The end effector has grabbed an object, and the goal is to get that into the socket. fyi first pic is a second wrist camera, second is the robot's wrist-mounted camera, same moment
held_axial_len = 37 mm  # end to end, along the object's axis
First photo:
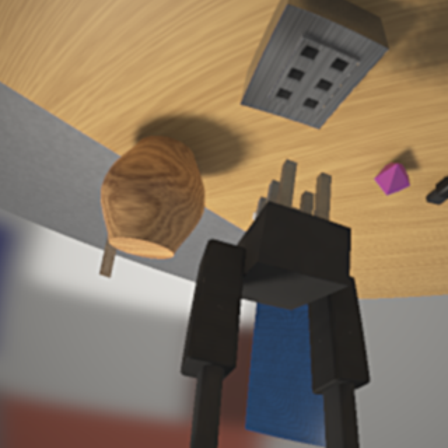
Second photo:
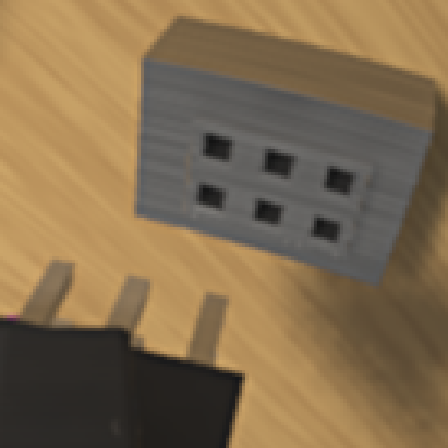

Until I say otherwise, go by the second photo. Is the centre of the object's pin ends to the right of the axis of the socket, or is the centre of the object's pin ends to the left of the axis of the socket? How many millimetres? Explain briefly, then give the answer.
Leading end at (135, 315), socket at (272, 191)
Gap along the axis ≈ 41.5 mm
Pushed straight in, it lands at (207, 175)
Its miss has a component of 65.3 px to the left
Scale that way ≈ 5.16 px/mm
Offset = 65.3 / 5.16 = 12.7 mm
Final answer: Left, 12.7 mm
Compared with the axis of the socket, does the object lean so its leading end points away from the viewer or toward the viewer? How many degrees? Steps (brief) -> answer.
If it were straight, the object would be seen about 49° from end-on
It's seen about 43° from end-on
Its back end leans 49 - 43 = 6° toward the viewer, so its leading end points away from the viewer
Final answer: Away, 6°
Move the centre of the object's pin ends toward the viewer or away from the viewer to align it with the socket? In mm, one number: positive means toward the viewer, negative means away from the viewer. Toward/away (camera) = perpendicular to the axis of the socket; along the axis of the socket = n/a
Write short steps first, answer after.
The second photo: leading end at (135, 315), socket at (272, 191)
The first photo: leading end at (292, 189), socket at (310, 81)
Let g be the gap along the axis, d the offset away from the second photo's camera, and s the offset to the right in the second photo
s ≈ -12.7 mm
In the second photo it looks 25.8 mm out along the axis: 0.58 g + 0.81 d + 0.06 s = 25.8
In the first photo it looks -4.9 mm across the axis (right is positive): 0.81 d + 0.59 s = -4.9
Solving: g = 41.3 mm, d = 3.2 mm
Final answer: 3.2
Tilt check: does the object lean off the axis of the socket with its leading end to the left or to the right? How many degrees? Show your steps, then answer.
Leading end at (135, 315)
10 mm back along its center line: (118, 357)
If it were straight, that would be at (112, 360)
The difference has a component of 4.8 px to the right
At about 6.74 px/mm, that's 4.8 / 6.74 = 0.7 mm
Its back end leans asin(0.7 / 10) = 4° that way, so its leading end points to the left
Final answer: Left, 4°
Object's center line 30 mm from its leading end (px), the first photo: (281, 271)
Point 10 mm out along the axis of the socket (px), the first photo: (310, 99)
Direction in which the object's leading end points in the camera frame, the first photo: [0.13, -0.89, 0.43]
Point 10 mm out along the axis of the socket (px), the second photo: (261, 220)
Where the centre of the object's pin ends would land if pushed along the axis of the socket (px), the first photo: (298, 101)
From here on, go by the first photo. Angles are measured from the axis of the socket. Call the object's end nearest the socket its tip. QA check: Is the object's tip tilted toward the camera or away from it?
The tip is tilted 7° away from the camera.
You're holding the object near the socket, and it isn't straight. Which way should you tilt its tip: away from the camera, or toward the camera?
toward
